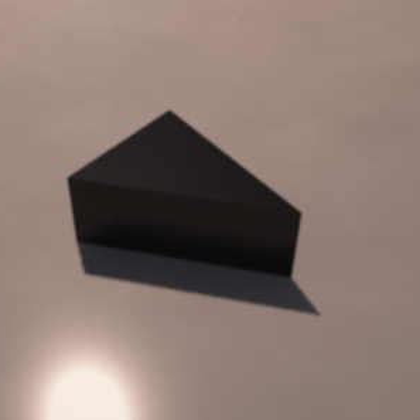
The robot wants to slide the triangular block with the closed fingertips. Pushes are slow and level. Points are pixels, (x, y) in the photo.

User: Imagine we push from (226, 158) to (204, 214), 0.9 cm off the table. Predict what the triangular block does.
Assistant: It slides, and turns clockwise by about 25° (seen from above).
